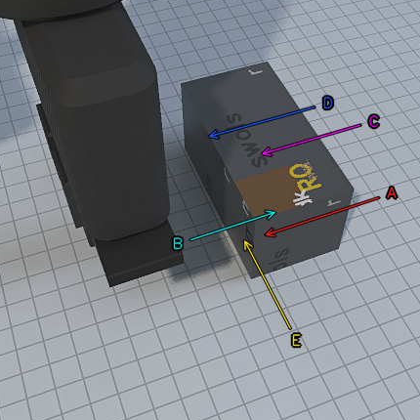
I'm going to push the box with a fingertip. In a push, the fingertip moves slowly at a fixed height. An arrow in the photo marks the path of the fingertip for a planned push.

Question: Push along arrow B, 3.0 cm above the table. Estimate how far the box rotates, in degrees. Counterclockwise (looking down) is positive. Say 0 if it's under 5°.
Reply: 23
